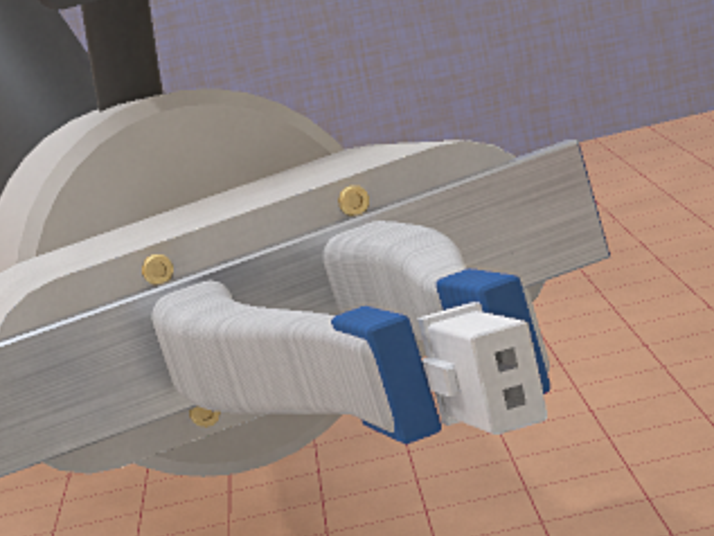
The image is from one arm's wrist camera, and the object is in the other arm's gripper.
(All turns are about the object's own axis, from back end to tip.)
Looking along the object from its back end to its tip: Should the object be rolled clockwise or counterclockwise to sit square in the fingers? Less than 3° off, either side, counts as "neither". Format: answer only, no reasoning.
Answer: Clockwise

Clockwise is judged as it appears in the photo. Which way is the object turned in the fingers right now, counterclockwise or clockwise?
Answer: Clockwise

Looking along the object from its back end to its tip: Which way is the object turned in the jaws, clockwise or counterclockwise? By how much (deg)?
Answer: Counterclockwise, 4°
